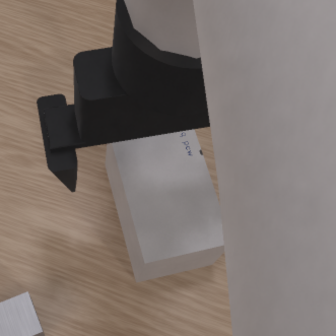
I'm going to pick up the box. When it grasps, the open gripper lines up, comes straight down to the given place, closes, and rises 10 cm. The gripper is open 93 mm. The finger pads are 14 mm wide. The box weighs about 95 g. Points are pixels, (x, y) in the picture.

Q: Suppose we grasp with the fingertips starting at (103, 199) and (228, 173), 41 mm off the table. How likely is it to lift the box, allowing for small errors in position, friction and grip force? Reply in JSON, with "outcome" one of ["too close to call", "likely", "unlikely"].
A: {"outcome": "likely"}
